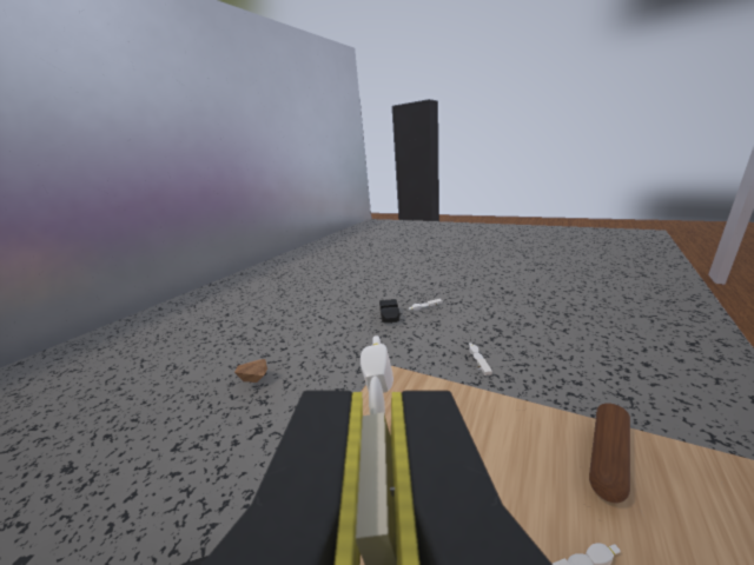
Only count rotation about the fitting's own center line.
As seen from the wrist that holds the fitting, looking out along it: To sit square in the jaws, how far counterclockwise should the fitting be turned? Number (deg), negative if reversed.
-12
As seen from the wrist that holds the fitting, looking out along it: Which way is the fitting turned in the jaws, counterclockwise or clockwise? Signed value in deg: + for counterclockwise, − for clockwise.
12
